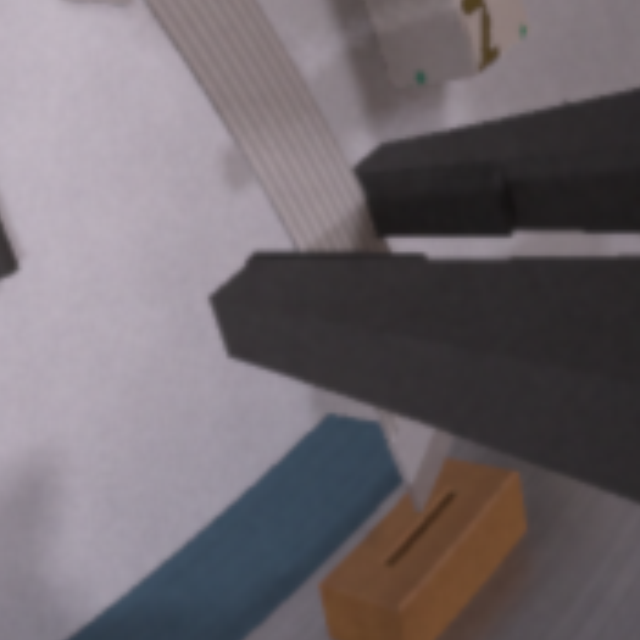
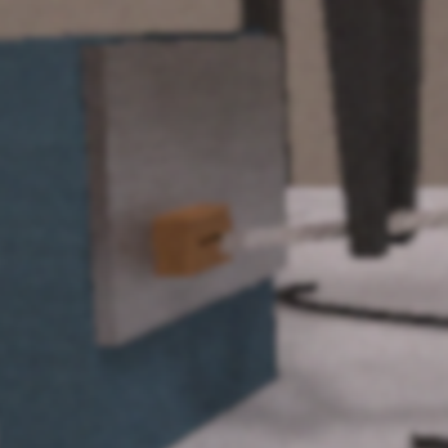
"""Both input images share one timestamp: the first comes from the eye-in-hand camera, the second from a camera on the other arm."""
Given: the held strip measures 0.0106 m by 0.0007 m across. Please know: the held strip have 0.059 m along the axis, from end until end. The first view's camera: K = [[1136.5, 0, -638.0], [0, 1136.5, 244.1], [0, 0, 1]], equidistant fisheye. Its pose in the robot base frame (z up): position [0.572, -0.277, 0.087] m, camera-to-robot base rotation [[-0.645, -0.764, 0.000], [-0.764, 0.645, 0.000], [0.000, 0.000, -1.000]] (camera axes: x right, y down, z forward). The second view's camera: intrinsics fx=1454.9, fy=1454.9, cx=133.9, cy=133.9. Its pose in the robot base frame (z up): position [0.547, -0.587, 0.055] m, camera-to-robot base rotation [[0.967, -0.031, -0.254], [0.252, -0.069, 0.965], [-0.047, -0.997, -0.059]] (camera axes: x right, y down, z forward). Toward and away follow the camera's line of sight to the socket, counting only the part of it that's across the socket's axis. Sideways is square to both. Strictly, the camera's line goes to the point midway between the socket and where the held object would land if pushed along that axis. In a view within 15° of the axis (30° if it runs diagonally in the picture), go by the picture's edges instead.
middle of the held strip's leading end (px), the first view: (439, 463)
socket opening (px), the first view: (421, 525)
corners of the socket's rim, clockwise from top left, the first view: (448, 488), (457, 491), (392, 564), (382, 561)
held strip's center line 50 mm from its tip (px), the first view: (217, 21)
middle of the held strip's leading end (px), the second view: (223, 243)
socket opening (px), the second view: (211, 240)
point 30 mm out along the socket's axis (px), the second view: (373, 242)
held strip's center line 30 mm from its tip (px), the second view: (394, 223)
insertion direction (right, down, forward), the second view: [-0.90, 0.02, 0.44]
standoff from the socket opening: 4 mm
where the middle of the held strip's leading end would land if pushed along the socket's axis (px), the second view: (202, 242)
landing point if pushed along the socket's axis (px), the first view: (446, 499)

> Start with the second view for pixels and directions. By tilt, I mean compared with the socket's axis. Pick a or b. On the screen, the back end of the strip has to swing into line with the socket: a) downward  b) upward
a

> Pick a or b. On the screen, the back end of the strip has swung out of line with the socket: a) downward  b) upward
b

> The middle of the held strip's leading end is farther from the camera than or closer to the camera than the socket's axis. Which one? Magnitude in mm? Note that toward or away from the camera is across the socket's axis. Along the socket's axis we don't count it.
closer, 4 mm

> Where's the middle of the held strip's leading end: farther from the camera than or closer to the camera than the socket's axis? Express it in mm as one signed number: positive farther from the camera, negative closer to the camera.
-4

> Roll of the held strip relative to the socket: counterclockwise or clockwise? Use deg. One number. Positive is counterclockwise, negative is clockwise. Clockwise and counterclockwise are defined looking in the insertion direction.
+9

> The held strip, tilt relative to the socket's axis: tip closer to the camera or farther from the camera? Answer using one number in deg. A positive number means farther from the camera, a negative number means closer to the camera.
-16

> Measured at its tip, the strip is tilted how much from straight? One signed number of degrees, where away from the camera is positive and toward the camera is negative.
-16°

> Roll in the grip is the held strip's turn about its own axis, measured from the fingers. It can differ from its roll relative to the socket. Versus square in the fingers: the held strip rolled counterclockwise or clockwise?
counterclockwise
